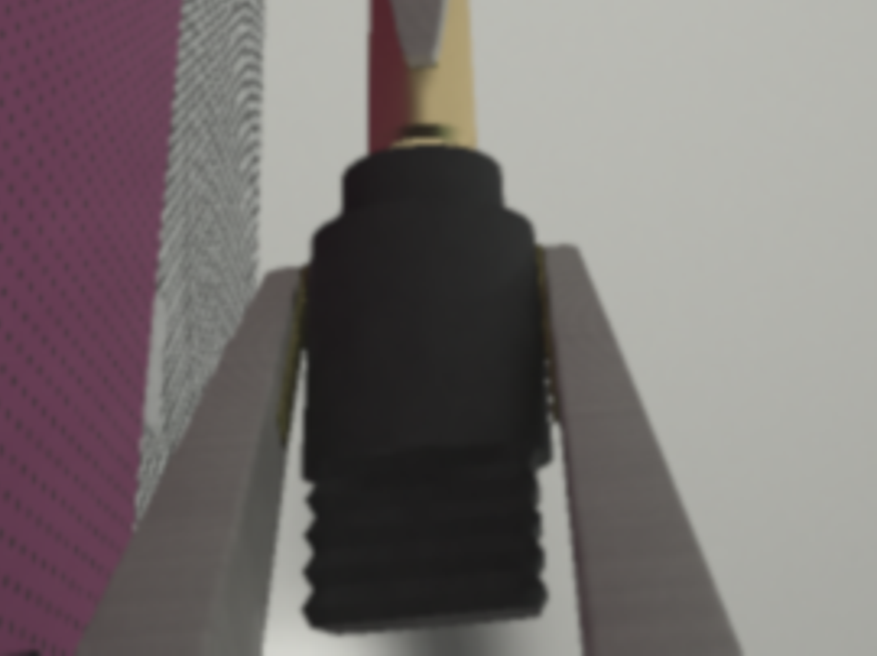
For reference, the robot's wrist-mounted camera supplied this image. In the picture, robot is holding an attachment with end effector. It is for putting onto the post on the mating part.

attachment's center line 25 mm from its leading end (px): (425, 340)
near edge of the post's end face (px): (422, 139)

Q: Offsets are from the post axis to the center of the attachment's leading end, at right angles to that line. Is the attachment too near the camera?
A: Yes
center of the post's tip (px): (422, 158)
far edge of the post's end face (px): (422, 175)
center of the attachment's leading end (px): (422, 175)
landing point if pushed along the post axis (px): (421, 117)
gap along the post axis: 9.9 mm
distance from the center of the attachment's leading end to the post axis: 16.5 mm
